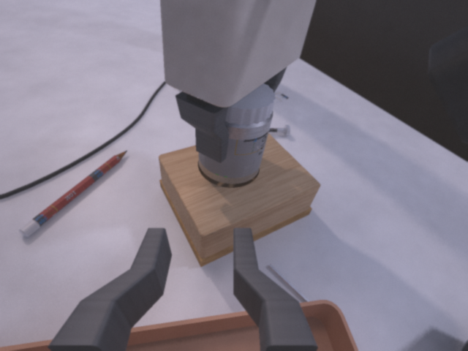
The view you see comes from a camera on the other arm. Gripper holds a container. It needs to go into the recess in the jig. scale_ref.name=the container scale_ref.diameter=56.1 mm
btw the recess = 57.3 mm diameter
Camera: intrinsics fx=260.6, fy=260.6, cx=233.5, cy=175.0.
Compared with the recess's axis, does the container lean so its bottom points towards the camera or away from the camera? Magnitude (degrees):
Towards, 2 degrees
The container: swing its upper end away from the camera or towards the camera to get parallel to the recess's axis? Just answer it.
Towards
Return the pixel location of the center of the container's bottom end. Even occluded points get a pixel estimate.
(229, 163)
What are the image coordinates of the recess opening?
(229, 164)
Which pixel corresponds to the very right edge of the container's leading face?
(256, 167)
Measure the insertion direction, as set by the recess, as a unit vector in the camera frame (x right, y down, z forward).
[-0.10, 0.69, 0.71]
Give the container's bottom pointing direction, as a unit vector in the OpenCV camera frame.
[-0.12, 0.72, 0.68]
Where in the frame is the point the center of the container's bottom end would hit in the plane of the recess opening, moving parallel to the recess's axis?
(228, 164)
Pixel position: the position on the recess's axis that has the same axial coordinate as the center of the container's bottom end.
(229, 163)
